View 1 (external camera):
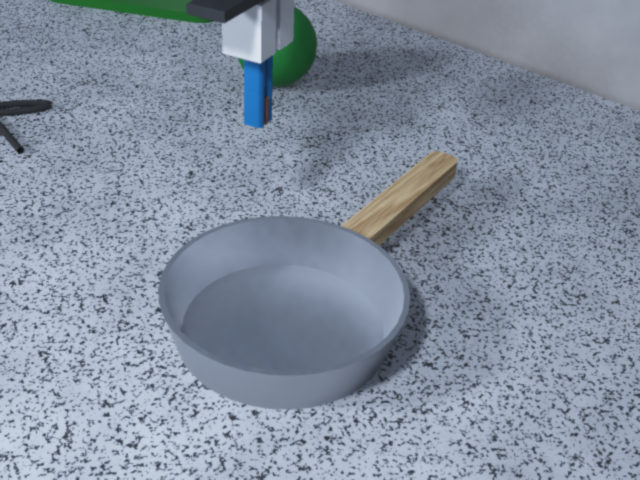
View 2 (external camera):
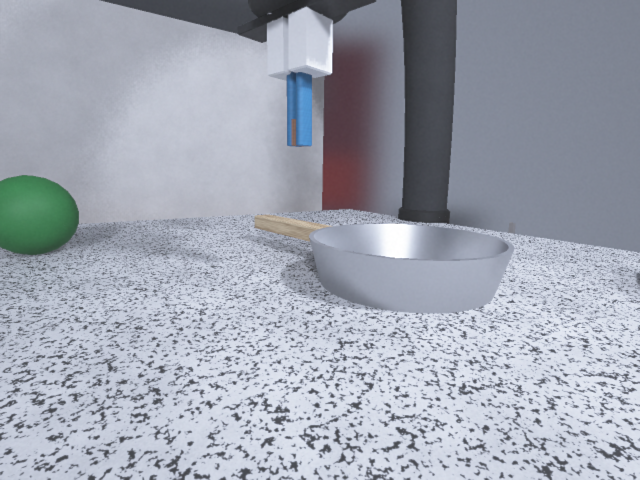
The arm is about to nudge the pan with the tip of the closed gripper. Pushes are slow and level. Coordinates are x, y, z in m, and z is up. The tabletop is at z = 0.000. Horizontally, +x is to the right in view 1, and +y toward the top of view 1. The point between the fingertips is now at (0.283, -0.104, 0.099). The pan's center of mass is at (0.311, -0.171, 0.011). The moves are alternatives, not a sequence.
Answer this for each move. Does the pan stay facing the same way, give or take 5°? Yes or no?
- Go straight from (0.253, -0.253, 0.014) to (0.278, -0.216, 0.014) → Yes
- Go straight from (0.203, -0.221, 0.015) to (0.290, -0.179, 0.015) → Yes
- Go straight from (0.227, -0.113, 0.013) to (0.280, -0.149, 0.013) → Yes
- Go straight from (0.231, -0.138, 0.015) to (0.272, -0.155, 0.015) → Yes
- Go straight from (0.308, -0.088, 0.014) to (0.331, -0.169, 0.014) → No
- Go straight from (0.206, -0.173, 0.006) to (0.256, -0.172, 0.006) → Yes
